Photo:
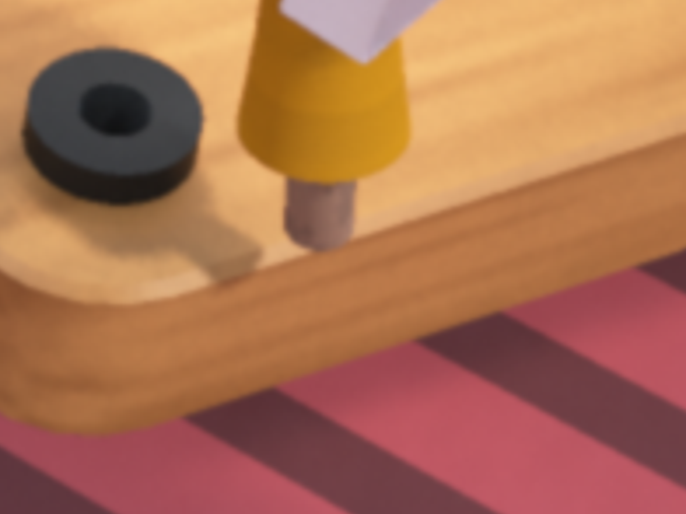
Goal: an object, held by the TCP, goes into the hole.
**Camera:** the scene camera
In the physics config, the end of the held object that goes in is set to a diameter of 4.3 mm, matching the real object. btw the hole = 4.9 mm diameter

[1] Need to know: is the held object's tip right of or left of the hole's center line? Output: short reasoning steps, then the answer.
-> Tip at (318, 229), hole at (115, 109)
Gap along the axis ≈ 3.3 mm
Pushed straight in, it lands at (310, 265)
Its miss has a component of 221.5 px right
Scale that way ≈ 15.74 px/mm
Offset = 221.5 / 15.74 = 14.1 mm
Final answer: right

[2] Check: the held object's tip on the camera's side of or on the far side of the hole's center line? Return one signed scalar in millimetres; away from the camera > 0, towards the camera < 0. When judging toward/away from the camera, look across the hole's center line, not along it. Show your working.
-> Tip at (318, 229), hole at (115, 109)
Gap along the axis ≈ 3.3 mm
Pushed straight in, it lands at (310, 265)
Its miss has a component of 113.7 px towards the camera
Scale that way ≈ 11.18 px/mm
Offset = 113.7 / 11.18 = 10.2 mm
Final answer: -10.2

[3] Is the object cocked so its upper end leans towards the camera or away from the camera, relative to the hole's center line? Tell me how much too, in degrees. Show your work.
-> If it were straight, the object would be seen about 44° from end-on
It's seen about 49° from end-on
Its upper end leans 49 - 44 = 5° away from the camera, so its tip points towards the camera
Final answer: 5 degrees away

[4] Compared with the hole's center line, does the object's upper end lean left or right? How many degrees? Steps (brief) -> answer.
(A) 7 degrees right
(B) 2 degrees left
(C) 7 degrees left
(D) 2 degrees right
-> Tip at (318, 229)
10 mm back along its center line: (324, 105)
If it were straight, that would be at (344, 117)
The difference has a component of 22.3 px left
At about 16.79 px/mm, that's 22.3 / 16.79 = 1.3 mm
Its upper end leans asin(1.3 / 10) = 7° that way, so its tip points right
Final answer: C

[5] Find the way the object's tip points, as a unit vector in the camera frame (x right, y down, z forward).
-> [0.06, 0.78, 0.62]

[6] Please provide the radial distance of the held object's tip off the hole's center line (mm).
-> 17.4
